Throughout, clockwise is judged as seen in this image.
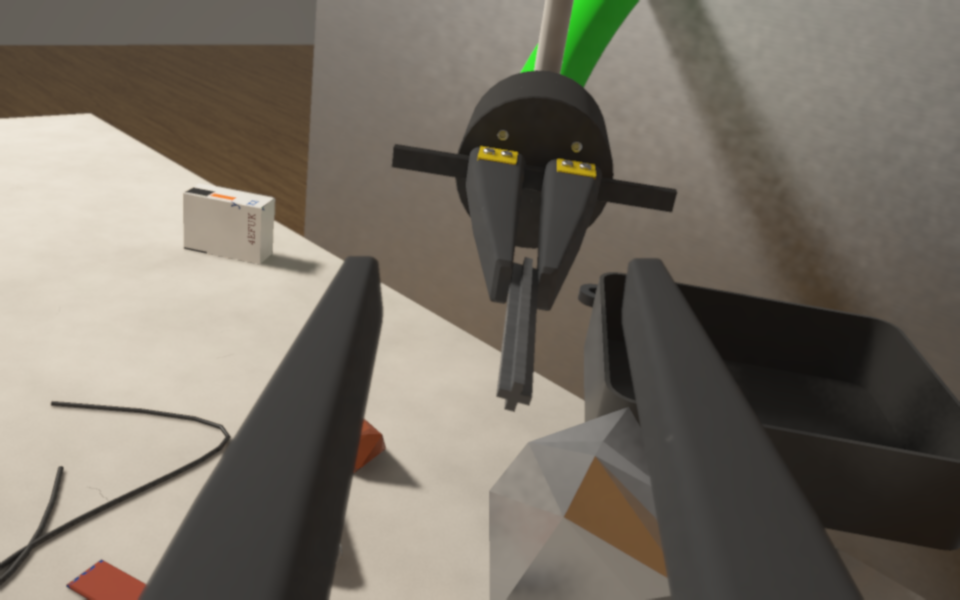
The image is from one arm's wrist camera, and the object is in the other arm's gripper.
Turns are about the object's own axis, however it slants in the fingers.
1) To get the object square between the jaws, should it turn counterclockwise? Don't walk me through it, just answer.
yes
